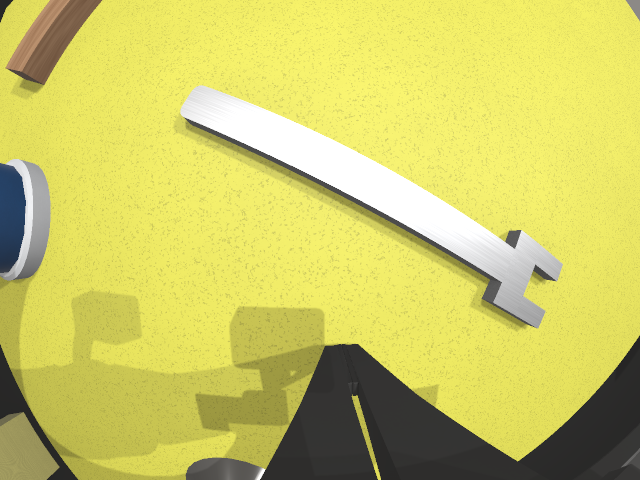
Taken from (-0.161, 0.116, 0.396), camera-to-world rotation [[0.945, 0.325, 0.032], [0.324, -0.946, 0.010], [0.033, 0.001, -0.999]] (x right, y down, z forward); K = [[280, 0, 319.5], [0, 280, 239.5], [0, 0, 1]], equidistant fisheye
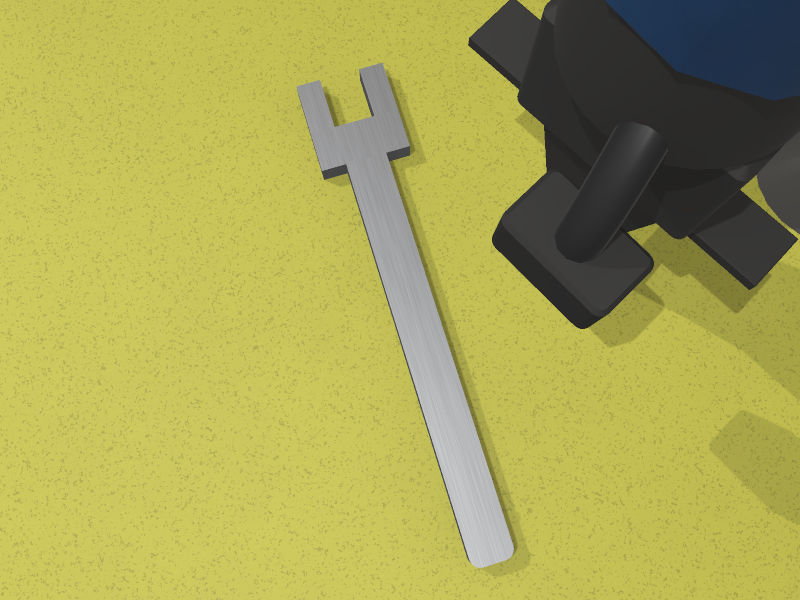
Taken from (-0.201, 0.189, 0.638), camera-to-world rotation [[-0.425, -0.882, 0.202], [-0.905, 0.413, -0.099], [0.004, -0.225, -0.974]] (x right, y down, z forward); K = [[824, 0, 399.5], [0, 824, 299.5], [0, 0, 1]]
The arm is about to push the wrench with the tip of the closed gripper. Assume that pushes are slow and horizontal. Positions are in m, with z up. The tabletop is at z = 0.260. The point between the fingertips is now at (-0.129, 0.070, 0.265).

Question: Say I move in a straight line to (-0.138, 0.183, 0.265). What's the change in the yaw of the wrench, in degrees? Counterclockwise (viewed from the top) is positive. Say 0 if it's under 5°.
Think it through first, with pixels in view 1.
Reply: The push goes from (341, 349) to (396, 129).
In view 1, it goes mostly up.
The center of mass is at (414, 210).
The push's line passes left of the center of mass.
Pushing up, left of the center of mass, turns it clockwise.
Answer: -23

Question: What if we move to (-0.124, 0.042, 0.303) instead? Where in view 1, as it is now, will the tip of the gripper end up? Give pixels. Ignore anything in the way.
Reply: (339, 443)

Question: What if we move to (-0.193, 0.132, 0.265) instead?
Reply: (258, 185)
